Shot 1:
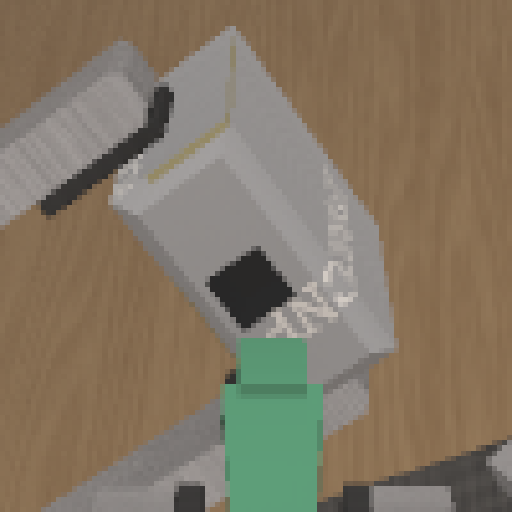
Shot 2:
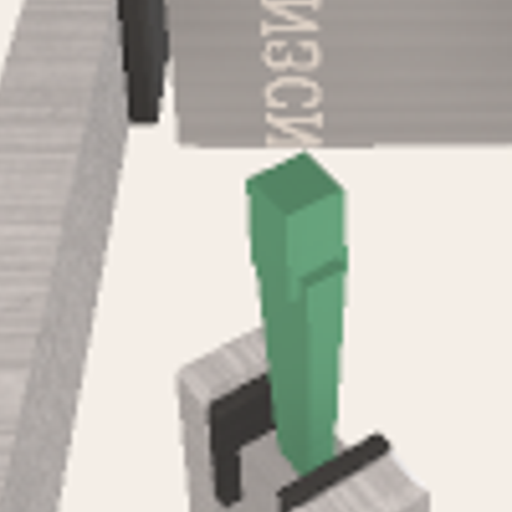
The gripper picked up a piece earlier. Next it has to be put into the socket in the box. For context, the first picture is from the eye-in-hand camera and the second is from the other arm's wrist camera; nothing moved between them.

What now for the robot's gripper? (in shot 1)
Turn the piece 36° counterclockwise, as seen from its back end. Shift the piece 2.5 mm left and 5.9 mm towards the camera. Then slide it straight in.
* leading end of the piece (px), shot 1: (272,367)
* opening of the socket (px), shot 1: (250,289)
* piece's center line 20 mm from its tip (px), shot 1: (272,452)
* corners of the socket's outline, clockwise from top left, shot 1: (204,282), (257,244), (297,296), (243,331)
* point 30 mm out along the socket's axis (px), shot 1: (247,409)
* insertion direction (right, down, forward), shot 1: [-0.02, -0.53, 0.85]
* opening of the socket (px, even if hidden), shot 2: (357,113)
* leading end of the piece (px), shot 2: (296,183)
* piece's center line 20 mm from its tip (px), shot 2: (300,318)
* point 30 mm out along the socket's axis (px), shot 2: (358,321)
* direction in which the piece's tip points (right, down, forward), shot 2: [0.00, -0.80, -0.59]
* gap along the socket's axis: 7.9 mm
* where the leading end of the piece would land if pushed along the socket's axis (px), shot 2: (293,123)
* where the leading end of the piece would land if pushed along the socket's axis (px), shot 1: (272,337)
